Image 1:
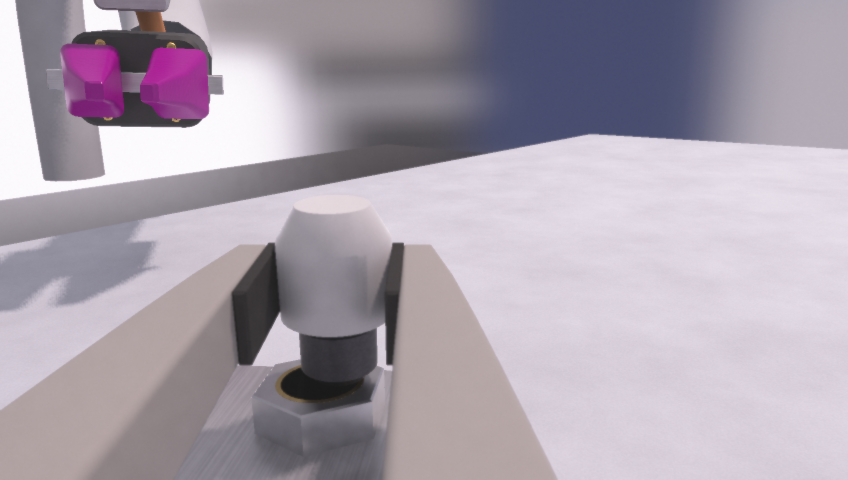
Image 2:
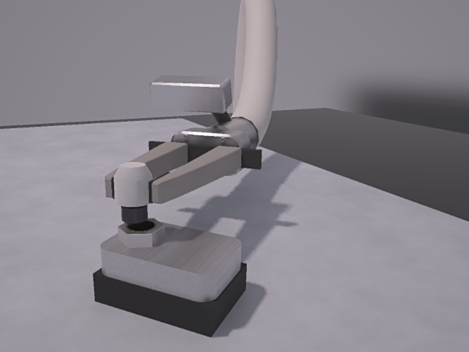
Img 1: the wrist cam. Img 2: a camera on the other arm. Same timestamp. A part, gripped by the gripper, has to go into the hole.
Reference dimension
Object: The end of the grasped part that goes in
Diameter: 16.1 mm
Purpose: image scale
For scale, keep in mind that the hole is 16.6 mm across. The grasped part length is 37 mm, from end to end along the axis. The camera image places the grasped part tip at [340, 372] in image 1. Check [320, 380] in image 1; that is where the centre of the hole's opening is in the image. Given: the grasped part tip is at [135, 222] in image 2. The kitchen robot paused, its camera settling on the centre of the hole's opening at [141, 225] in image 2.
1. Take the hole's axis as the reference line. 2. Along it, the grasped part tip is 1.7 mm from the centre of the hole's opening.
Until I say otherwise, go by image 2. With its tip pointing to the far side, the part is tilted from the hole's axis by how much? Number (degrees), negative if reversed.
-3

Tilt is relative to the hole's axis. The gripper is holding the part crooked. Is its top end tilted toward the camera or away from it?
away

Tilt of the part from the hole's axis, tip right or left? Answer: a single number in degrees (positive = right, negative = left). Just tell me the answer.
0

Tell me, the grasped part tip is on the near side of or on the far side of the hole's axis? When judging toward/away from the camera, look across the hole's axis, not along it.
far side

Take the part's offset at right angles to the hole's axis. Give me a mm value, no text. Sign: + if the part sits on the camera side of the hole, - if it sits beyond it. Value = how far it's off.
-1.9
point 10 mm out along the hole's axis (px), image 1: [317, 337]
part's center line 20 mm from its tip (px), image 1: [336, 284]
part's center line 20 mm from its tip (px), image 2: [133, 191]
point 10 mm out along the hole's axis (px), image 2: [140, 210]
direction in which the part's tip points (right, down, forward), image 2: [-0.03, 0.97, 0.24]
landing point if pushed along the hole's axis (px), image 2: [135, 224]
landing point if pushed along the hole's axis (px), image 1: [340, 379]
